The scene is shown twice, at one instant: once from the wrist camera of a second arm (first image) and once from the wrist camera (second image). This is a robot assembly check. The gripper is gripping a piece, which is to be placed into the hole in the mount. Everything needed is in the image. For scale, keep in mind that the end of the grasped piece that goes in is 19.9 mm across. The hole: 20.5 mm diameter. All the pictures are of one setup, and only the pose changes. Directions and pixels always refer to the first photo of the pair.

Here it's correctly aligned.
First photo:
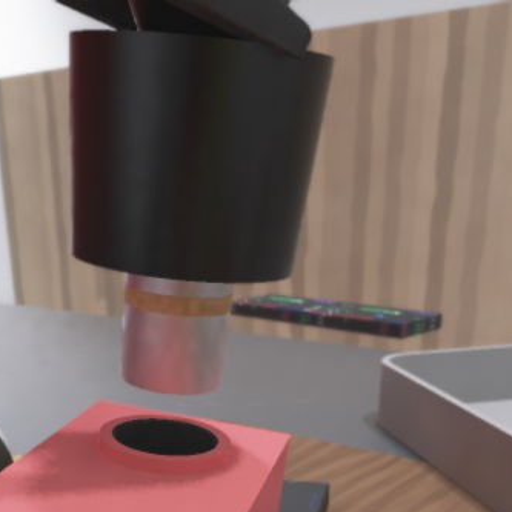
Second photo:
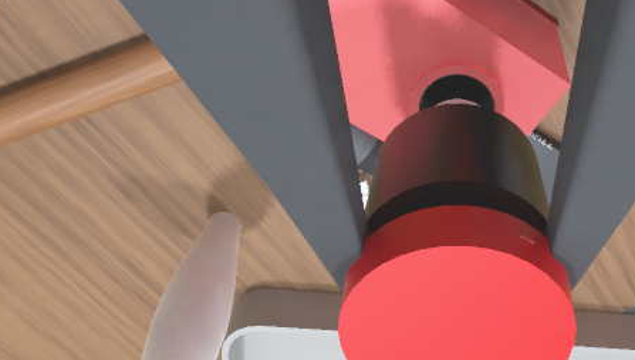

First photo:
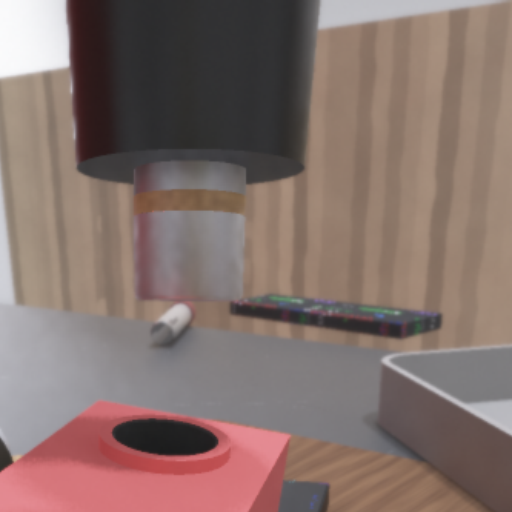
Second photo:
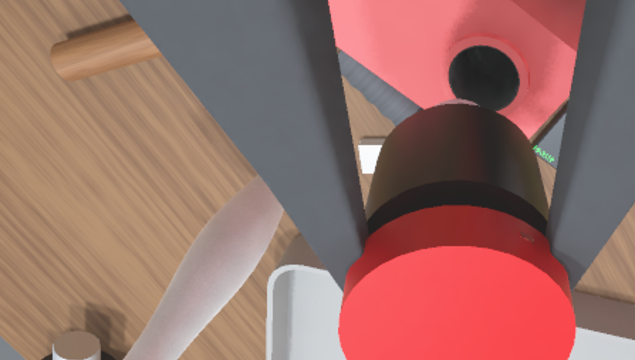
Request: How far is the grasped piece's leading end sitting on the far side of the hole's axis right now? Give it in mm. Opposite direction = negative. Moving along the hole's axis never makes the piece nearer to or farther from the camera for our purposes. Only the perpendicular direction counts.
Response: -1.3

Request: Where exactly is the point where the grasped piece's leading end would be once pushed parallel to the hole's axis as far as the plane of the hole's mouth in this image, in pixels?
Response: (174, 439)
